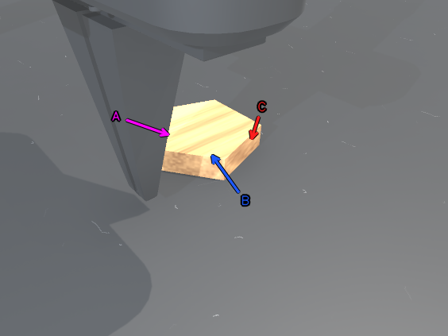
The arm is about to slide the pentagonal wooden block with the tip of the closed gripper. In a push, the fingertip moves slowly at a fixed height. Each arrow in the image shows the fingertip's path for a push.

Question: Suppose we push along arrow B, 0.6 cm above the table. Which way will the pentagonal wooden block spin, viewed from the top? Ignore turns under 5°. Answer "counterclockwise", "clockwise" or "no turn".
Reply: no turn
